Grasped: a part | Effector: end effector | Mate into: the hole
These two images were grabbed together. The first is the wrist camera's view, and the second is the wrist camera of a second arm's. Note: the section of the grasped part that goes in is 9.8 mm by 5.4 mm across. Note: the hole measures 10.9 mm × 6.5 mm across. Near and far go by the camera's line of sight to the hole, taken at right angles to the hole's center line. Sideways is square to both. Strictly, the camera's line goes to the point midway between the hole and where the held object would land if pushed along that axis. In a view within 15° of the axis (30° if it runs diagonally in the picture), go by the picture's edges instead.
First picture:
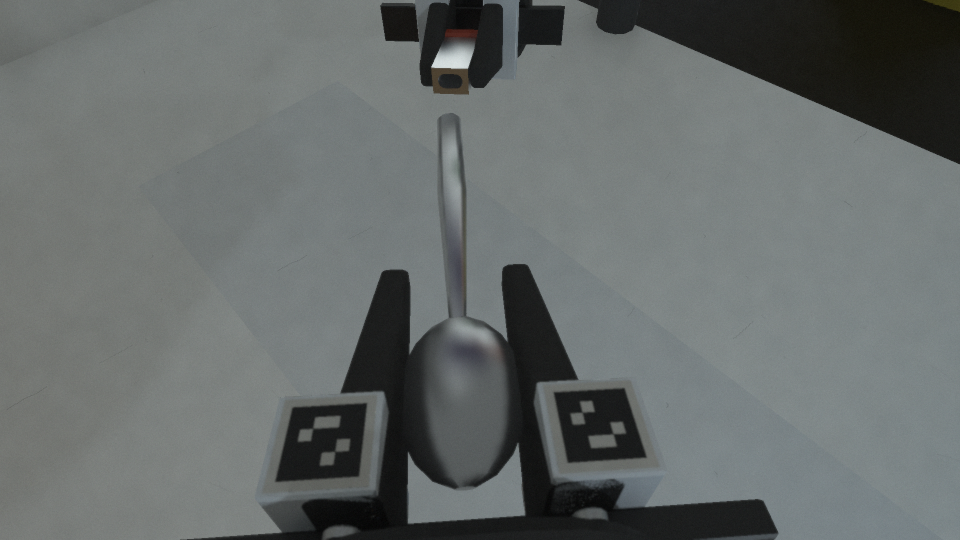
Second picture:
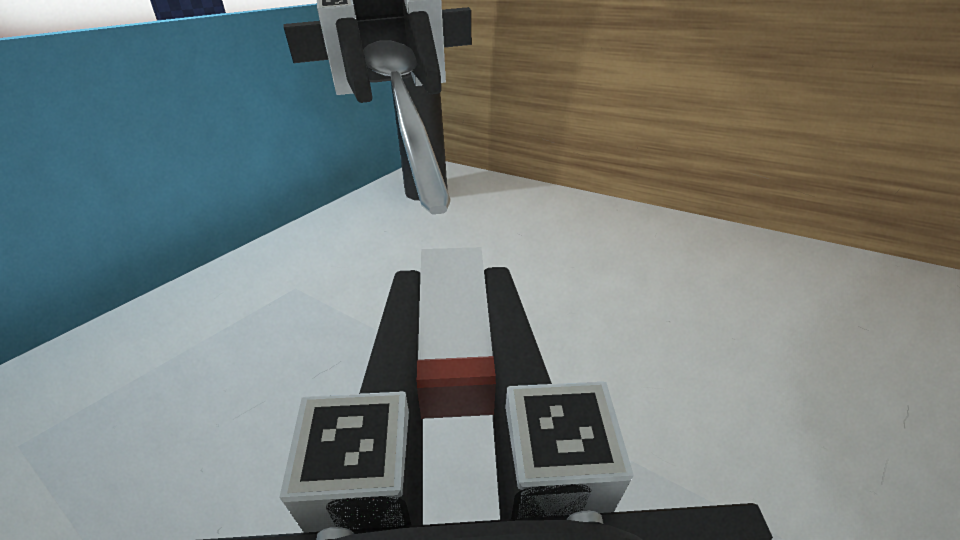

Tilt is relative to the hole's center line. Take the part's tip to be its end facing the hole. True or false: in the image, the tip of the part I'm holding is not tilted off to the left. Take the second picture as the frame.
True

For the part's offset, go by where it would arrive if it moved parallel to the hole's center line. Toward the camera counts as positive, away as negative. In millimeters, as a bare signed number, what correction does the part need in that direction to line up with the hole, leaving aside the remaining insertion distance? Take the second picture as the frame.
2.3

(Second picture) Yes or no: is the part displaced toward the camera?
No

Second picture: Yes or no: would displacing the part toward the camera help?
Yes

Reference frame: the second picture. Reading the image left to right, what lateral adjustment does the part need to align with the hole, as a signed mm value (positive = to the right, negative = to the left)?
+3.7 mm

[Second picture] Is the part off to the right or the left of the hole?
It's off to the left.
